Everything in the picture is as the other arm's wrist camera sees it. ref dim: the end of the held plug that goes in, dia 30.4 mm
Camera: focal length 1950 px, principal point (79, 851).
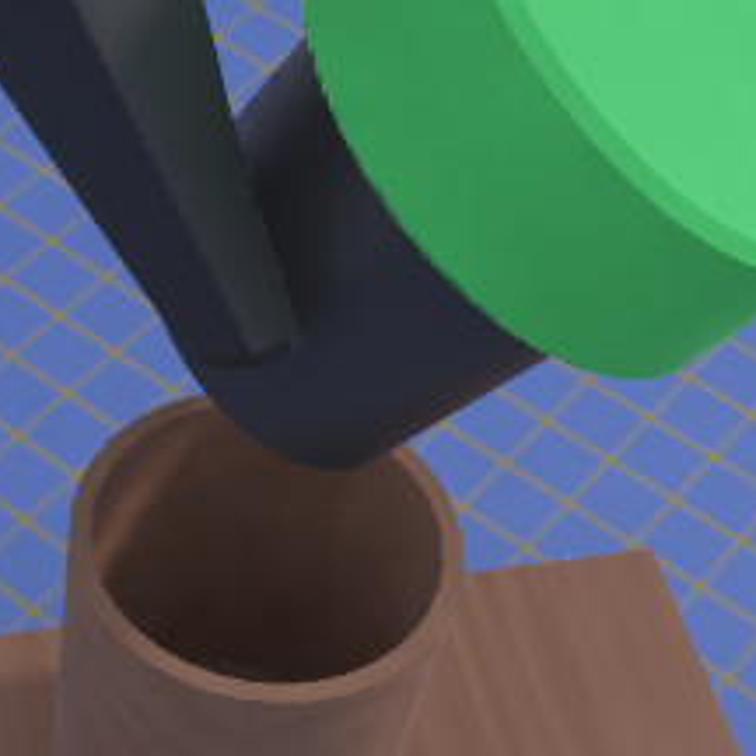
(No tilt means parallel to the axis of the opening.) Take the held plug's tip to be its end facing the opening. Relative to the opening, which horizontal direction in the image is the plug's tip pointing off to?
Left
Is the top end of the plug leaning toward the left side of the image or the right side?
Right side
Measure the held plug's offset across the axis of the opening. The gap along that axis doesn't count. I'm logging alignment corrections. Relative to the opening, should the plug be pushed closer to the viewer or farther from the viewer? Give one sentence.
It should be pushed closer to the viewer.
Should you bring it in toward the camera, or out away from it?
In toward the camera
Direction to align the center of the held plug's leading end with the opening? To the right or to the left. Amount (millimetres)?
Right, 2.4 mm
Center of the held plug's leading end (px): (281, 322)
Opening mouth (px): (267, 537)
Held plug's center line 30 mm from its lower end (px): (556, 92)
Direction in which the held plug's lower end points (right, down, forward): [-0.57, 0.34, 0.75]
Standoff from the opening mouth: 15.6 mm
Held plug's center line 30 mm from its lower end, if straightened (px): (342, 4)
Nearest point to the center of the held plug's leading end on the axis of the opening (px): (293, 413)
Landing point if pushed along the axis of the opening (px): (256, 450)
